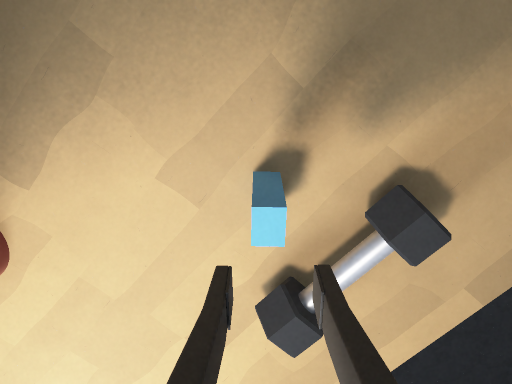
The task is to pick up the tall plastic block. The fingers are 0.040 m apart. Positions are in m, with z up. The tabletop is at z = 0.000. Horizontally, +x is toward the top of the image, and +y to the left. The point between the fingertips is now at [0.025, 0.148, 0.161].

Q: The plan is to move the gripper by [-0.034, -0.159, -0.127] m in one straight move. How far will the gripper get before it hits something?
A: About 0.165 m

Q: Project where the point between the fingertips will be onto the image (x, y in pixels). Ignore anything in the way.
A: [446, 226]

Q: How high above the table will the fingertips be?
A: 0.034 m
